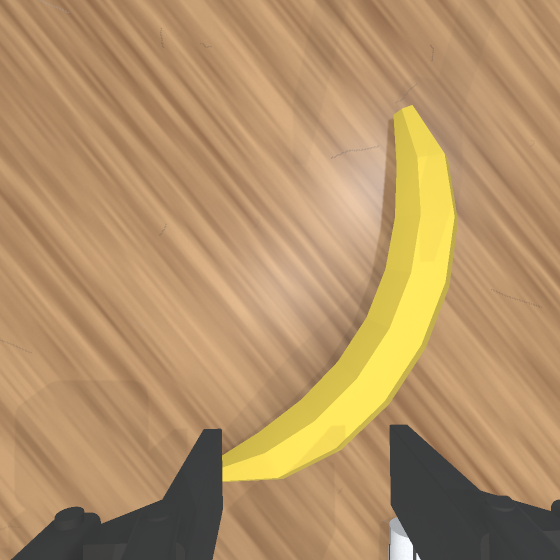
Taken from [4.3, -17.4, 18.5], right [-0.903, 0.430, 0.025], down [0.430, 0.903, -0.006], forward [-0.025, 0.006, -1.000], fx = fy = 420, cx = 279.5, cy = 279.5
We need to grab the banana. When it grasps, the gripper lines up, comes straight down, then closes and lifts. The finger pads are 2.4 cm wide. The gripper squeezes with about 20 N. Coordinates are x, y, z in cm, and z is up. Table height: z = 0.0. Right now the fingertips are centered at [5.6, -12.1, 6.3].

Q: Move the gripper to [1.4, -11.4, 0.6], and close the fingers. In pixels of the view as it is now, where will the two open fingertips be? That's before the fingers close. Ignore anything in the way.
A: [332, 380] and [445, 378]

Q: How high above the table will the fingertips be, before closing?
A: 0.6 cm

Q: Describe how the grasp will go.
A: A finger hits the banana on the way in.
